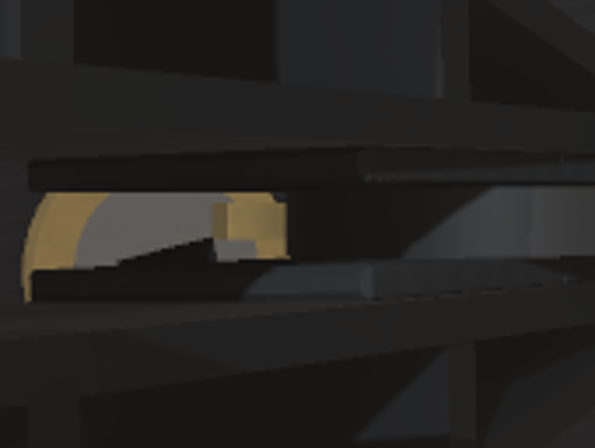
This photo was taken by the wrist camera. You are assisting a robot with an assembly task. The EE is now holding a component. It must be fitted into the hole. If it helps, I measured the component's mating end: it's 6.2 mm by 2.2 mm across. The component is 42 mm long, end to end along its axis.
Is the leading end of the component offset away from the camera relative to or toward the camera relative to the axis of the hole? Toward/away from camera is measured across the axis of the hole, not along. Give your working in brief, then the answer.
Leading end at x=225, y=220, hole at x=169, y=268
Gap along the axis ≈ 3.8 mm
Pushed straight in, it lands at x=193, y=221
Its miss has a component of 24.1 px away from the camera
Scale that way ≈ 14.93 px/mm
Offset = 24.1 / 14.93 = 1.6 mm
Answer: away
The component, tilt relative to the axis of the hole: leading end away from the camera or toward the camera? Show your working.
If it were straight, the component would be seen about 30° from end-on
It's seen about 27° from end-on
Its back end leans 30 - 27 = 3° toward the camera, so its leading end points away from the camera
Answer: away
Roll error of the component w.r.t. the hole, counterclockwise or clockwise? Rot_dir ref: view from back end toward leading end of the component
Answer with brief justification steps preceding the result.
Across its leading end, its midline runs from x=225, y=203 to x=225, y=238
Matched to the hole, that would run from x=221, y=203 to x=229, y=237
So it's rolled about 12° clockwise
Answer: clockwise
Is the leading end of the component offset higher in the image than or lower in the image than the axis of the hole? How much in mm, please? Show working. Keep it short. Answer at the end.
Leading end at x=225, y=220, hole at x=169, y=268
Gap along the axis ≈ 3.8 mm
Pushed straight in, it lands at x=193, y=221
Its miss has a component of 46.6 px up in the image
Scale that way ≈ 15.65 px/mm
Offset = 46.6 / 15.65 = 3.0 mm
Answer: higher, 3.0 mm
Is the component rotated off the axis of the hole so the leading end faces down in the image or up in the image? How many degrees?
up, 1 degree
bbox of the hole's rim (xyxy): [115, 236, 221, 301]
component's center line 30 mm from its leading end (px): x=505, y=219
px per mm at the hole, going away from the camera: 15.1
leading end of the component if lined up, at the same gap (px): x=200, y=268
